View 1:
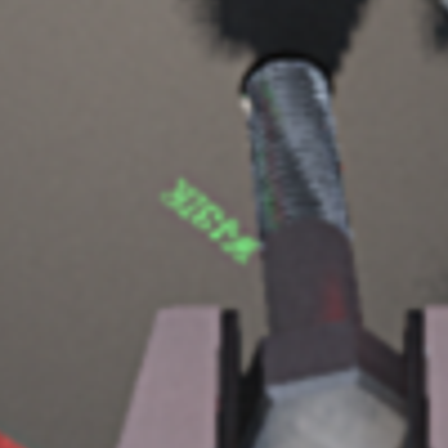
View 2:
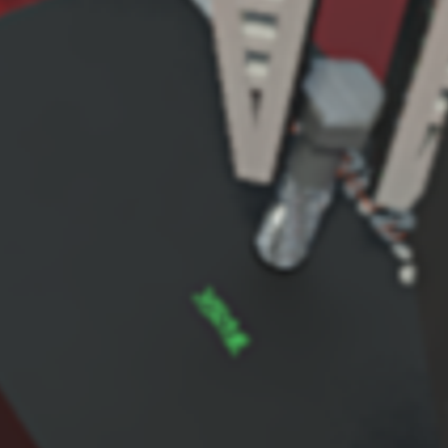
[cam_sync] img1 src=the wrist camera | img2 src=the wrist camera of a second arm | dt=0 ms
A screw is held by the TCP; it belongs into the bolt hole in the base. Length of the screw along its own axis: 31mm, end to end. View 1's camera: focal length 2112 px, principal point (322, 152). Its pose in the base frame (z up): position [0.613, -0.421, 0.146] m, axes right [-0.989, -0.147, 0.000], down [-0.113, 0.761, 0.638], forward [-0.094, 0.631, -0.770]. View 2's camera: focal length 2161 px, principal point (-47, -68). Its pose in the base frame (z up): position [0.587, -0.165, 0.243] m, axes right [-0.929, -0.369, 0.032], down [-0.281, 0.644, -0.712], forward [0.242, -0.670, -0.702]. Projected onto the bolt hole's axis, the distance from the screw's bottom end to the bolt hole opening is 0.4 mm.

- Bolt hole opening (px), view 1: (286, 89)
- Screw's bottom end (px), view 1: (286, 92)
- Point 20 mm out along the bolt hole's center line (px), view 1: (282, 290)
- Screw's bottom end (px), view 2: (281, 247)
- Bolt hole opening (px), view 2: (280, 250)
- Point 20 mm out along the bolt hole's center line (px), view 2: (304, 145)
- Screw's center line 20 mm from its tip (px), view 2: (320, 150)
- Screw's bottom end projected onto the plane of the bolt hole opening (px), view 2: (280, 249)
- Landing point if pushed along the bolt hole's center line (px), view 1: (286, 88)
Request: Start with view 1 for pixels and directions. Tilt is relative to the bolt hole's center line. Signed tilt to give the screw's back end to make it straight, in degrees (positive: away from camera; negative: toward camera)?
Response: -2°
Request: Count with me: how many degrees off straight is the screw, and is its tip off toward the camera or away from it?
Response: 2 degrees, toward the camera.
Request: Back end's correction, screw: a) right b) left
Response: b
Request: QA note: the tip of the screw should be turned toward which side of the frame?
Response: Right
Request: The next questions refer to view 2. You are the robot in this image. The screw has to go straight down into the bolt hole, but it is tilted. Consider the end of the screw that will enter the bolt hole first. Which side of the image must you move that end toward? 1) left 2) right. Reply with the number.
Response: 2
